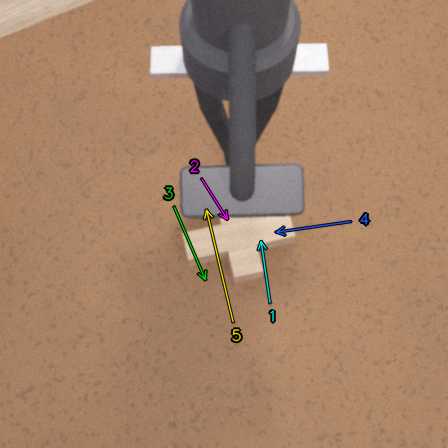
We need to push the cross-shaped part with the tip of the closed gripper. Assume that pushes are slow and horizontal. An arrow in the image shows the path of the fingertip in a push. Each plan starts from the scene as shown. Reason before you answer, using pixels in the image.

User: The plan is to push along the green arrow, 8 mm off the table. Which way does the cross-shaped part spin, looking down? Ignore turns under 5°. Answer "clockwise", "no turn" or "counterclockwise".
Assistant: Center of mass: [238, 237]
Path: [174, 206] to [205, 279]
Looking along the push, its line passes 36 mm right of the center of mass.
Pushing on the right turns it counterclockwise.
Answer: counterclockwise

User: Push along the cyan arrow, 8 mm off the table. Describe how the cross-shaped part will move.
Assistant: Center of mass: [238, 237]
Path: [270, 302] to [261, 241]
Looking along the push, its line passes 16 mm right of the center of mass.
Pushing on the right turns it counterclockwise.
Answer: It slides, and turns counterclockwise by about 20° (seen from above).
